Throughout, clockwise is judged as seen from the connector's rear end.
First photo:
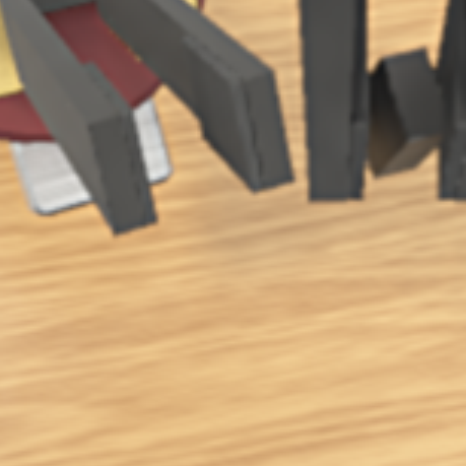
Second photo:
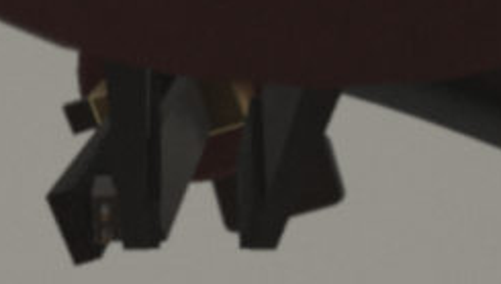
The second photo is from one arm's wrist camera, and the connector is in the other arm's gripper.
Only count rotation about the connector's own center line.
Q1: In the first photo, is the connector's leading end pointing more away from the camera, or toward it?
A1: away
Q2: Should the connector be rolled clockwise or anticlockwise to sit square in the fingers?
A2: clockwise
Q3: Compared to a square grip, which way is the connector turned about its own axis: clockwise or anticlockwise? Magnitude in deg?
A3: anticlockwise, 18°
